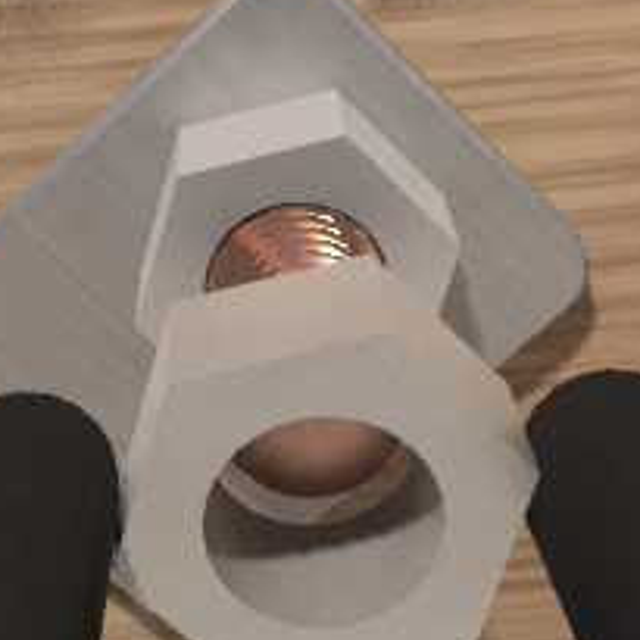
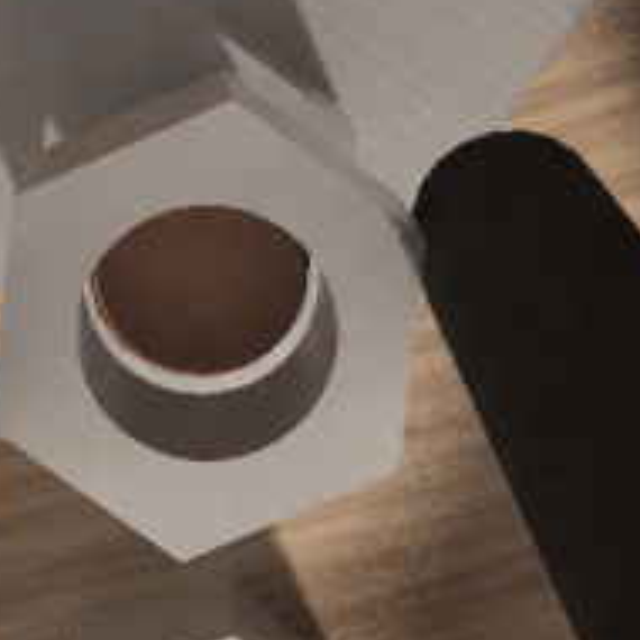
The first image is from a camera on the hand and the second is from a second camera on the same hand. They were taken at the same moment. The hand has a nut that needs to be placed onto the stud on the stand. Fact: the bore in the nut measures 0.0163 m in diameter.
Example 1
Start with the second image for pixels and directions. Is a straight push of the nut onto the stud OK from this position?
Yes. It's lined up and straight, so slide it straight on.
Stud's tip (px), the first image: (311, 413)
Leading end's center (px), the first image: (312, 429)
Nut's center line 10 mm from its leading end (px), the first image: (320, 498)
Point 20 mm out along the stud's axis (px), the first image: (327, 558)
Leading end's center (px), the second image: (201, 279)
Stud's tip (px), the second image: (200, 272)
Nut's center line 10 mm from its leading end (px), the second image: (205, 318)
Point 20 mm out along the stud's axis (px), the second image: (209, 352)
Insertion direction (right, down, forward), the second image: [0.01, -0.10, 1.00]
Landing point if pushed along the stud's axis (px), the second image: (200, 270)
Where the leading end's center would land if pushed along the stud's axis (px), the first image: (311, 414)
